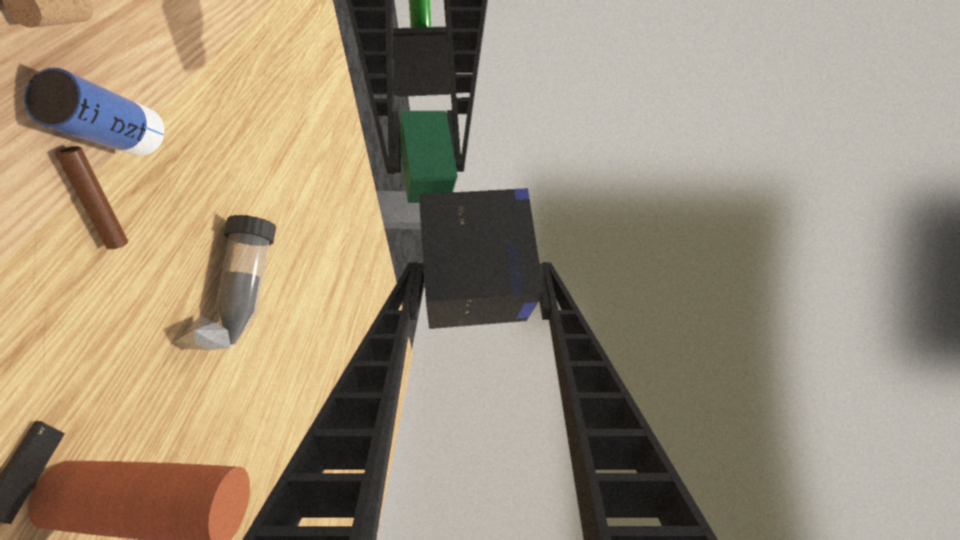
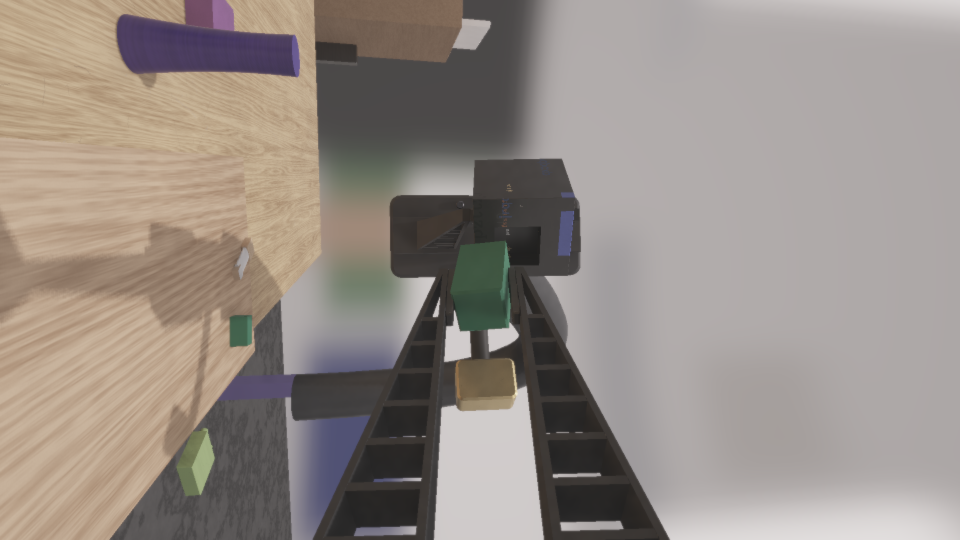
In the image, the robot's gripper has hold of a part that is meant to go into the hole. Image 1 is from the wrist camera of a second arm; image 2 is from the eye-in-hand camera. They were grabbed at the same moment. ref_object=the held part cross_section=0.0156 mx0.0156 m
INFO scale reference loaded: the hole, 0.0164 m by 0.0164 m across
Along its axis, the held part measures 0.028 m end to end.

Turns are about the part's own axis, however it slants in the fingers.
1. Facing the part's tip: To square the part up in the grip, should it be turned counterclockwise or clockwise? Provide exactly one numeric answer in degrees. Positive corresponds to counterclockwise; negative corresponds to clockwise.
8

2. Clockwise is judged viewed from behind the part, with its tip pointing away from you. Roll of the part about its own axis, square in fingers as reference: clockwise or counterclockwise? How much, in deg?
8 degrees counterclockwise

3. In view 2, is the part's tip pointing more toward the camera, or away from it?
Away
